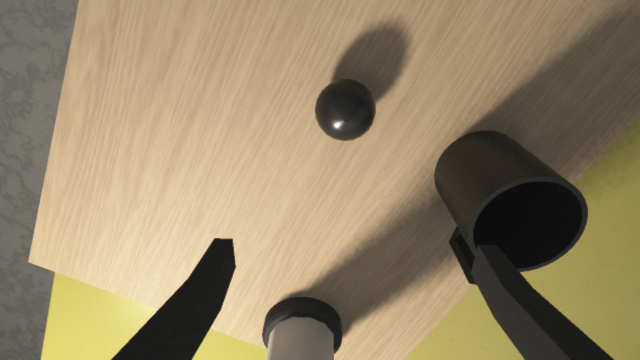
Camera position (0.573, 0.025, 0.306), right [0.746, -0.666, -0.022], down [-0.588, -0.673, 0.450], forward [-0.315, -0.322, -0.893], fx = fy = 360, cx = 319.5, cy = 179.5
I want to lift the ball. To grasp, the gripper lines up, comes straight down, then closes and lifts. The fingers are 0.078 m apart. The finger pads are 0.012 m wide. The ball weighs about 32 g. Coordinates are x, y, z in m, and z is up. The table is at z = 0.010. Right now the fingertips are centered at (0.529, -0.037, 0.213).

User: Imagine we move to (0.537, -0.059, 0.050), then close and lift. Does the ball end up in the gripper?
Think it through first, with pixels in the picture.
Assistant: Open fingertips: (314, 128) and (420, 130)
Their height above the table: 0.040 m
Way in: clear.
The fingers overlap it by 0.006 m from their tips.
They meet a corner or a slope.
That's too steep for friction to hold.
Answer: No
